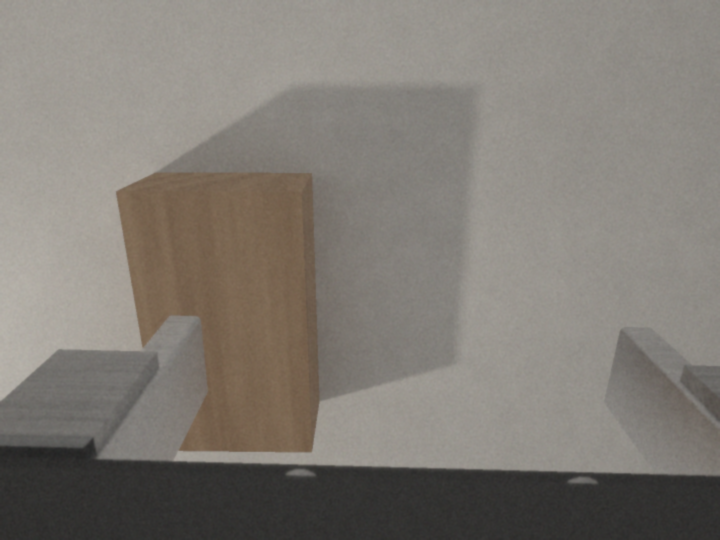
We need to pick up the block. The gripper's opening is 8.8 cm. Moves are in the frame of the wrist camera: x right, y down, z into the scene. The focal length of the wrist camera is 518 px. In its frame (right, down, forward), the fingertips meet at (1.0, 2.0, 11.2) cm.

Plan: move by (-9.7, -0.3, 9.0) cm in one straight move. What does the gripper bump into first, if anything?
The block
